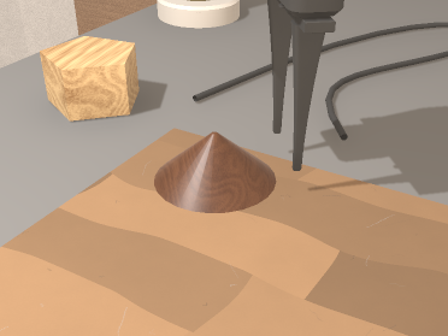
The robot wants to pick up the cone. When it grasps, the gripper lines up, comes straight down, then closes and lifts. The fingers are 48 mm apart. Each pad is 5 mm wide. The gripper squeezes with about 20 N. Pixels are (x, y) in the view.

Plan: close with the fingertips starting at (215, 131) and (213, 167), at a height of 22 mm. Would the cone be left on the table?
Yes
